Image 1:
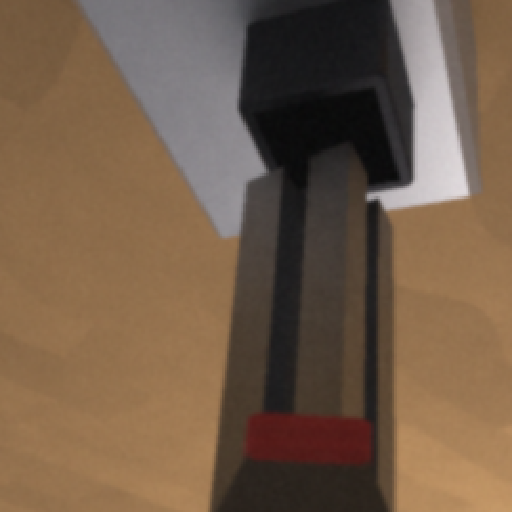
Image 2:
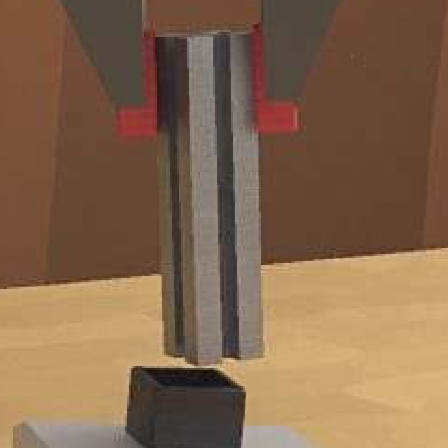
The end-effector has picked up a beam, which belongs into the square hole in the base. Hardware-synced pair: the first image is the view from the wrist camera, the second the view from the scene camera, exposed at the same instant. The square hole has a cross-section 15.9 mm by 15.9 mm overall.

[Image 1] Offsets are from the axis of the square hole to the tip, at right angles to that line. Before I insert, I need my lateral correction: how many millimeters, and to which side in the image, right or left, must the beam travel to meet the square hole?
1 mm, right

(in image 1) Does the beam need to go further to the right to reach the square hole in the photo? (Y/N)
Y
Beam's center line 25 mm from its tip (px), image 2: [209, 236]
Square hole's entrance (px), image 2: [187, 377]
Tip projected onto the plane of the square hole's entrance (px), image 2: [211, 380]
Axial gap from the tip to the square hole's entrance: 5 mm
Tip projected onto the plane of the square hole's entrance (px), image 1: [323, 174]

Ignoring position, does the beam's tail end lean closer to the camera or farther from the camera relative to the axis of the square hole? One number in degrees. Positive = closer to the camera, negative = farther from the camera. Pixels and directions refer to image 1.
7
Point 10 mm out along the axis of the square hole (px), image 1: [326, 208]

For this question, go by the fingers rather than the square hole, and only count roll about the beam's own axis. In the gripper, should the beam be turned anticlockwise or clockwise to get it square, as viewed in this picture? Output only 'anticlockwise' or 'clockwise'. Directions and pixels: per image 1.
clockwise

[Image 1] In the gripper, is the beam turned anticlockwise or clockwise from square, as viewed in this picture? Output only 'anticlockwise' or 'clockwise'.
anticlockwise
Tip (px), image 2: [213, 356]

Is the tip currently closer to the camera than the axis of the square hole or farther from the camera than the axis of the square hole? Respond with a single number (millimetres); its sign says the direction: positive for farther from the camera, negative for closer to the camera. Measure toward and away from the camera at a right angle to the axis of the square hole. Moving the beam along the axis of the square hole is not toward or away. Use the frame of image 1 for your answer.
5

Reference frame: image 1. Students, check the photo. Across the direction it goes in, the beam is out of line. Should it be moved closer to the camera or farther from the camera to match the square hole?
Closer
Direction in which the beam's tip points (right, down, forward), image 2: [0.06, 0.98, 0.16]
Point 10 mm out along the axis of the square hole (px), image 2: [192, 330]

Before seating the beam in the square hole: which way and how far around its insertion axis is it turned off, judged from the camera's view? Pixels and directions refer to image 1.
counterclockwise 9°

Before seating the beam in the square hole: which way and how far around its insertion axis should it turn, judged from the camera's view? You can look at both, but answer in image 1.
clockwise 9°
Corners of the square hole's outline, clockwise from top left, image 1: [252, 112], [374, 86], [401, 180], [292, 200]
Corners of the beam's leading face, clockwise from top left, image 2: [164, 354], [228, 345], [264, 358], [198, 367]
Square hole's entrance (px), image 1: [329, 148]
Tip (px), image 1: [321, 204]
